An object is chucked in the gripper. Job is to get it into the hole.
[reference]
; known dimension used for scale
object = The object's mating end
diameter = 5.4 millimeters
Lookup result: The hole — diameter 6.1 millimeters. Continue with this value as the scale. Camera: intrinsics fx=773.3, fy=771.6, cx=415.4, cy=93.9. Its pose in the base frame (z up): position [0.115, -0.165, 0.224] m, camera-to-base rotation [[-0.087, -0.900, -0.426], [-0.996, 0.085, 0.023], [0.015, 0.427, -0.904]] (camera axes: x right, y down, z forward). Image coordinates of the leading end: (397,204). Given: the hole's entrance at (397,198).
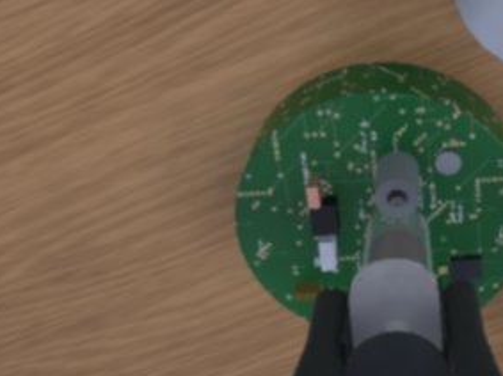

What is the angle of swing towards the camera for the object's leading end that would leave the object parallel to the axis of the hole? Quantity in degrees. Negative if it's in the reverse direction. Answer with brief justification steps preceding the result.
If it were straight, the object would be seen about 33° from end-on
It's seen about 24° from end-on
Its rear end leans 33 - 24 = 9° nearer to the camera, so its leading end points further from the camera
So: +9
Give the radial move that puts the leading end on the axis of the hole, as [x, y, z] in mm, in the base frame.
[0.1, 0.2, 0.0]
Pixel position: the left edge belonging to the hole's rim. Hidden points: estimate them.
(386,198)
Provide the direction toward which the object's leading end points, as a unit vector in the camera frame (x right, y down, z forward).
[-0.02, -0.28, 0.96]
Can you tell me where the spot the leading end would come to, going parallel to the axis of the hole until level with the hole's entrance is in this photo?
(397,199)
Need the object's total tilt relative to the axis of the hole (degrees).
9
